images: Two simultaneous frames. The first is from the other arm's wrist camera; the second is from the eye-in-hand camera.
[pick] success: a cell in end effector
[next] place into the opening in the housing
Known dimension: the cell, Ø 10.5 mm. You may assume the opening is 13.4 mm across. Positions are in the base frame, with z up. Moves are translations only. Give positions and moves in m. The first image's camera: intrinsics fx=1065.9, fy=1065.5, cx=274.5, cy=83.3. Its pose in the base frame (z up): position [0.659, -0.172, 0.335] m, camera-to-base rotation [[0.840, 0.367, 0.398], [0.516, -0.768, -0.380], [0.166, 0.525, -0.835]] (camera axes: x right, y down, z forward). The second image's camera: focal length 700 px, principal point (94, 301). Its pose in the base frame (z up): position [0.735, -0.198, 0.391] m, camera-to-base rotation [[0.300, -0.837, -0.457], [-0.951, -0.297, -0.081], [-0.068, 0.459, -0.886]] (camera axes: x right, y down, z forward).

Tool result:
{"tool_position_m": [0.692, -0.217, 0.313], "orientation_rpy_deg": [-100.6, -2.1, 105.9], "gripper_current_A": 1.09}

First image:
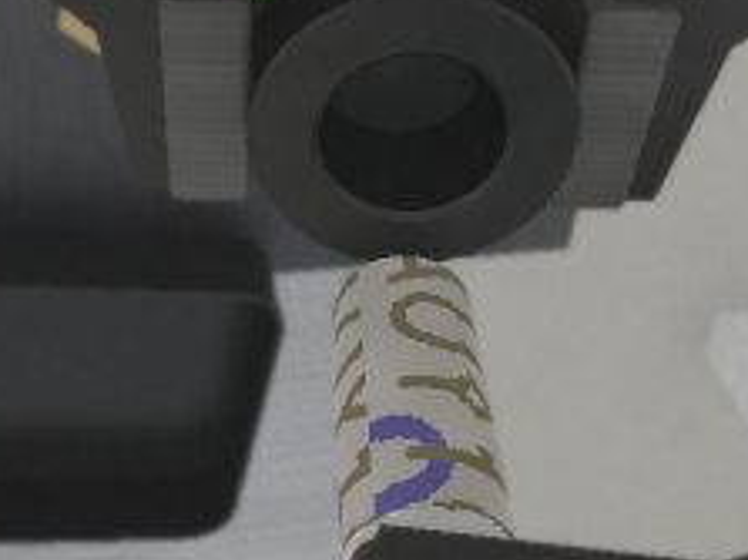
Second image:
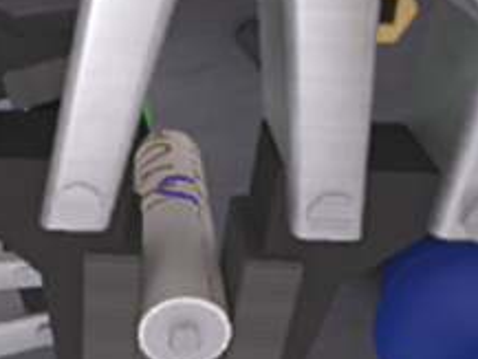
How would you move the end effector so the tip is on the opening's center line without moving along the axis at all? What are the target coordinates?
[0.685, -0.205, 0.313]
